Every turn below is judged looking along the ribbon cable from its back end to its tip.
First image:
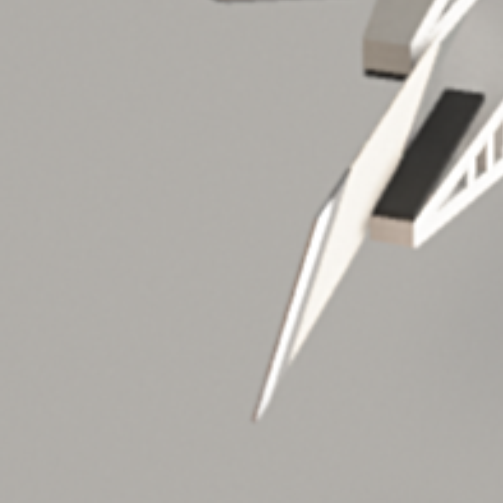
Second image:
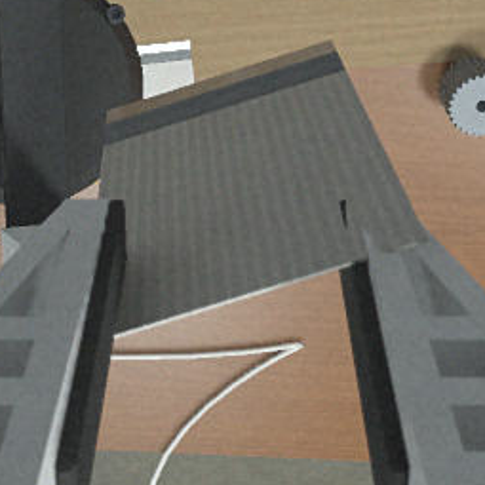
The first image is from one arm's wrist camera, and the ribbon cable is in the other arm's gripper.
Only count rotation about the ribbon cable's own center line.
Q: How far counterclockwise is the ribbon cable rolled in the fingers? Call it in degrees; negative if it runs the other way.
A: 17
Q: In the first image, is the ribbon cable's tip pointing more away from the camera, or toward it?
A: toward
